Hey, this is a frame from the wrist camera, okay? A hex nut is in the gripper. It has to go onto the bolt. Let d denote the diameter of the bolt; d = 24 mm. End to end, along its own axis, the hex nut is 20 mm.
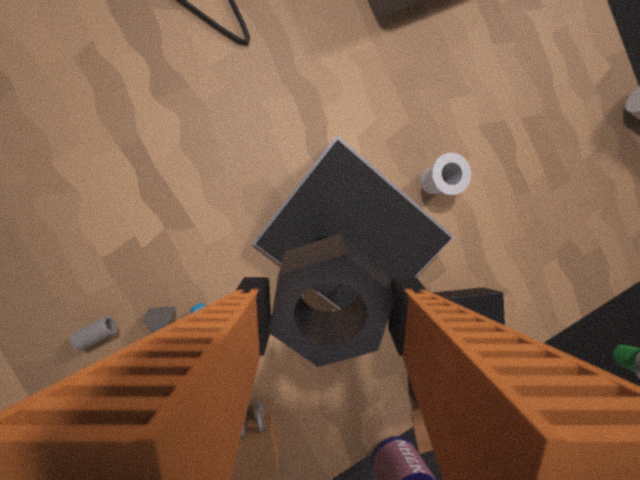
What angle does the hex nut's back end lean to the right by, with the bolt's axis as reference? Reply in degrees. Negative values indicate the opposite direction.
+1
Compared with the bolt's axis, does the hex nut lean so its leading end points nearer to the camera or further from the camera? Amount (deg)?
nearer, 6 degrees
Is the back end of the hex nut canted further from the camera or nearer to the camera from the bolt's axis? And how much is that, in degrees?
further, 6 degrees
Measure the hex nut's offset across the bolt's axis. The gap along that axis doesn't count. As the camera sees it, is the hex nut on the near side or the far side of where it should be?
the near side
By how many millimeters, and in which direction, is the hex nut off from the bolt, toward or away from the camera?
11.6 mm toward the camera
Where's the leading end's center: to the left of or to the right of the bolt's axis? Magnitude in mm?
right, 2.0 mm
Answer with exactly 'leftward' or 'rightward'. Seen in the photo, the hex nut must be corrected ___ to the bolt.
leftward
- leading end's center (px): [328, 285]
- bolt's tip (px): [324, 274]
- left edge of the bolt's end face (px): [304, 274]
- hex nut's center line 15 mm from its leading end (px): [330, 306]
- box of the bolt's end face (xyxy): [304, 255, 344, 292]
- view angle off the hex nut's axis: 29 degrees
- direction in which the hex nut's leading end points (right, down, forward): [0.00, -0.34, 0.94]
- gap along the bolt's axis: 44.1 mm
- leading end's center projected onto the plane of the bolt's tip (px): [327, 253]
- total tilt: 6 degrees
